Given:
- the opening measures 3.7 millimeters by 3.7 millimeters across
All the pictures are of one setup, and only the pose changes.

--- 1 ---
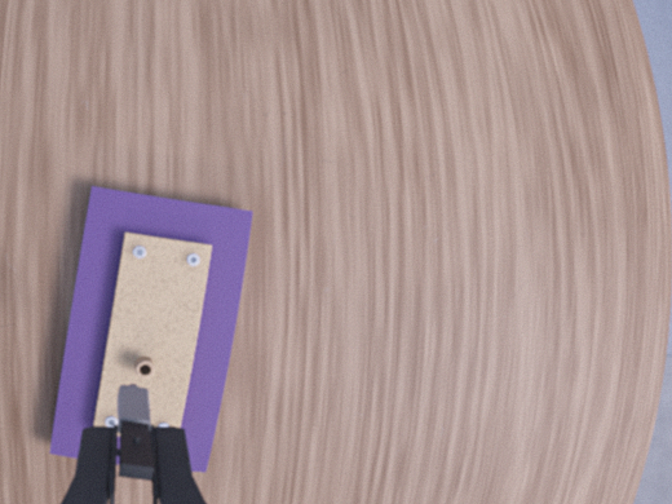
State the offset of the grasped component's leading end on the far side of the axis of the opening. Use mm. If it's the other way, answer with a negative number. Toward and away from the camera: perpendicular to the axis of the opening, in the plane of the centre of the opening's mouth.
-1.5

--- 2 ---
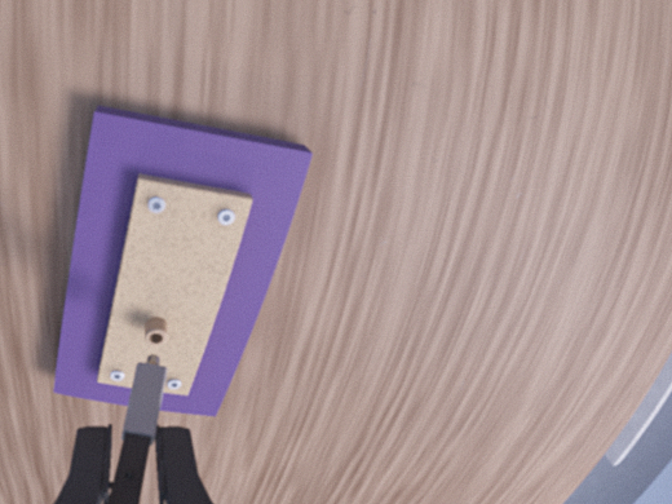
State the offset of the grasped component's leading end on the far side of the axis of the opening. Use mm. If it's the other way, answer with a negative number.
1.5

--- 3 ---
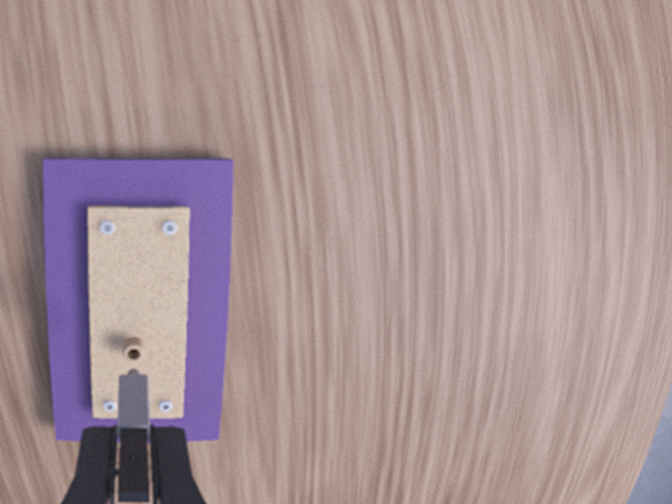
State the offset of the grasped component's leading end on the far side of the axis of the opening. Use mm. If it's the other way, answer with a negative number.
0.0

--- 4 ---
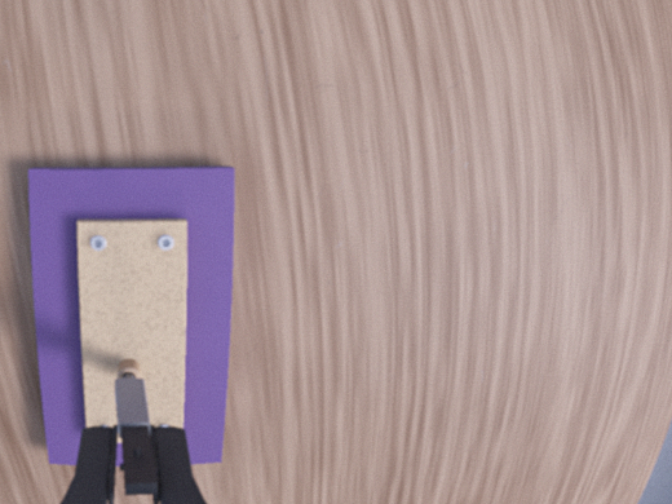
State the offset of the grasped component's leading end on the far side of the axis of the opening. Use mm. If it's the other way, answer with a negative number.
0.1
